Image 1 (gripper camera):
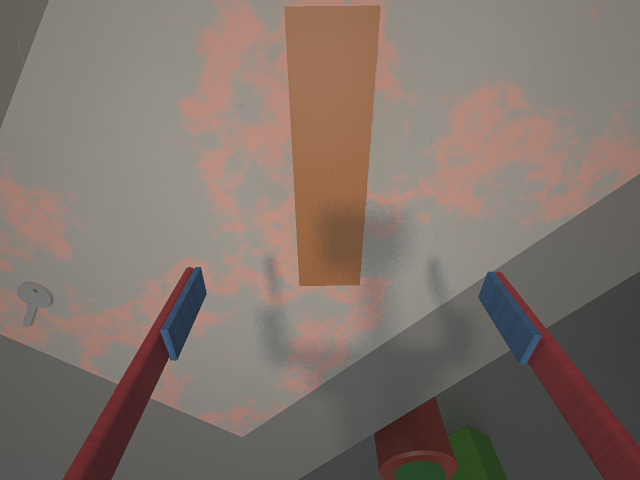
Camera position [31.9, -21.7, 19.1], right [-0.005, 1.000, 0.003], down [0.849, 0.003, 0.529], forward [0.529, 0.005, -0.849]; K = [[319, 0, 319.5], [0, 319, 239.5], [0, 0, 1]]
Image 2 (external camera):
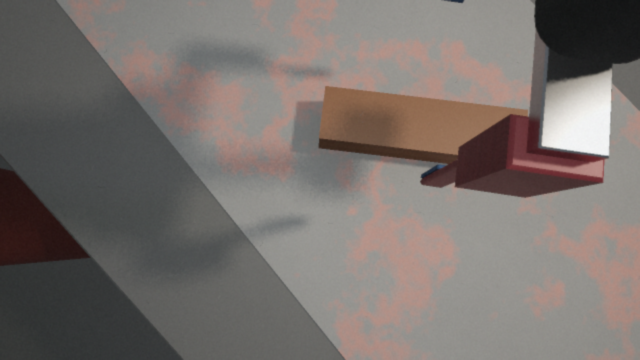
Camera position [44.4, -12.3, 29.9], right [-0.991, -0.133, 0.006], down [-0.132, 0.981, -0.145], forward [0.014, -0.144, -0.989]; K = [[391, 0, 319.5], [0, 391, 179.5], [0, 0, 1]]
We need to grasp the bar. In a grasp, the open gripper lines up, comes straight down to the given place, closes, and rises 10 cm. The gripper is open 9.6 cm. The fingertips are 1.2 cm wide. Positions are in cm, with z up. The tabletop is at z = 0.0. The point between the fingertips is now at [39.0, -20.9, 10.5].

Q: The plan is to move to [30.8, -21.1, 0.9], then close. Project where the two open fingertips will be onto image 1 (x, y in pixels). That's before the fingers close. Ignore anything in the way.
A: [228, 11] and [435, 16]

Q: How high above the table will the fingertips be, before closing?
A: 0.9 cm

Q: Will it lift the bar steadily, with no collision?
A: Yes
